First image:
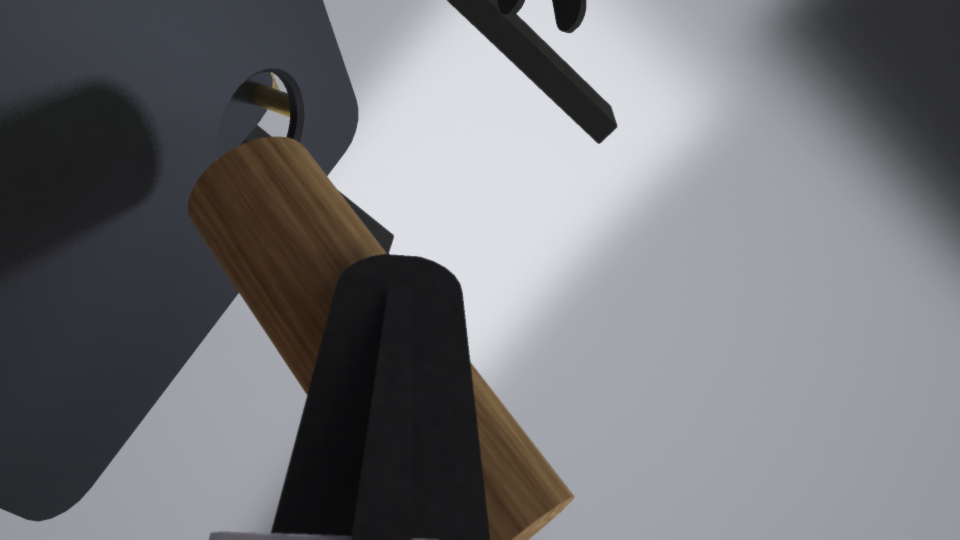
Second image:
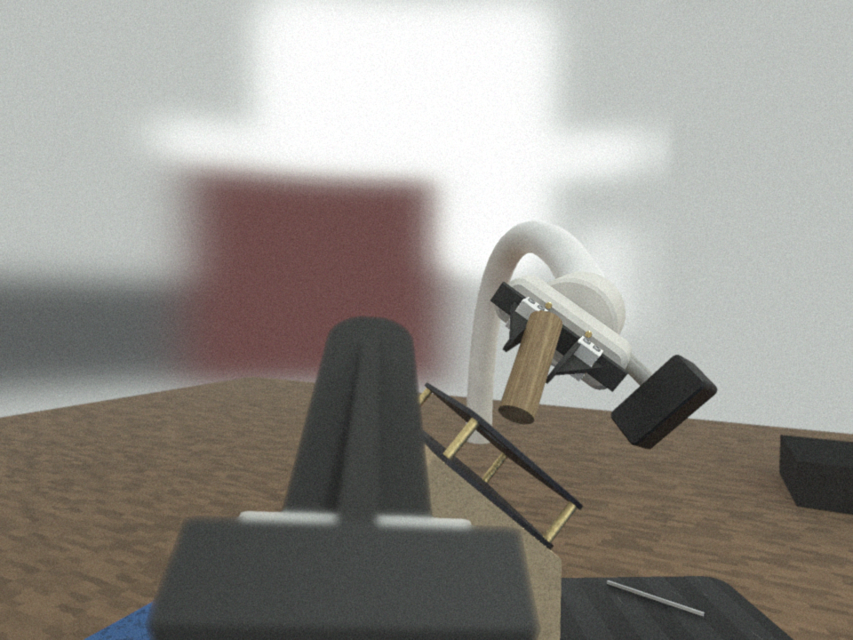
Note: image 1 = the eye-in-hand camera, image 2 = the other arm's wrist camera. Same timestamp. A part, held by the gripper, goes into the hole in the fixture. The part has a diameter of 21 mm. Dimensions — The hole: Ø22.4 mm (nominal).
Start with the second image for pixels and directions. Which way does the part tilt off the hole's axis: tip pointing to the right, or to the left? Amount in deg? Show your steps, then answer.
Tip at (516, 415)
50 mm back along its center line: (538, 343)
If it were straight, that would be at (569, 347)
The difference has a component of 27.1 px to the left
At about 1.72 px/mm, that's 27.1 / 1.72 = 15.8 mm
Its back end leans asin(15.8 / 50) = 18° that way, so its tip points to the right
Final answer: 18 deg right
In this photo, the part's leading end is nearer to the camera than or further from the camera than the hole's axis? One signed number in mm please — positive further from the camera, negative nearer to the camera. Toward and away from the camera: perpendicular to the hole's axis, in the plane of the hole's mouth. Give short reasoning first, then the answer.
The second image: tip at (516, 415), hole at (493, 431)
The first image: tip at (251, 187), hole at (263, 132)
Let g be the gap along the axis, d the offset away from the second image's camera, and s the offset to the right in the second image
s ≈ 4.2 mm
In the second image it looks 15.2 mm out along the axis: 1.0 g - 0.05 d = 15.2
In the first image it looks 8.7 mm across the axis (down is positive): 0.57 d - 0.82 s = 8.7
Solving: g = 16.3 mm, d = 21.3 mm
Final answer: 21.3
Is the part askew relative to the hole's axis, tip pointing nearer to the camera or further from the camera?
nearer
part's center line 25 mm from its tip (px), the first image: (335, 304)
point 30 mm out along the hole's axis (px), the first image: (397, 183)
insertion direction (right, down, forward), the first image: [-0.88, -0.35, 0.33]
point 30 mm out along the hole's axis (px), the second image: (528, 386)
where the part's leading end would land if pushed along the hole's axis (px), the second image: (498, 437)
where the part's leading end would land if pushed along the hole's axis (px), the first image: (174, 155)
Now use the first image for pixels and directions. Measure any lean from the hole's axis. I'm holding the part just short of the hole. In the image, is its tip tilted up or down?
Up
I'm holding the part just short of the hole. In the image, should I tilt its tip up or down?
Down
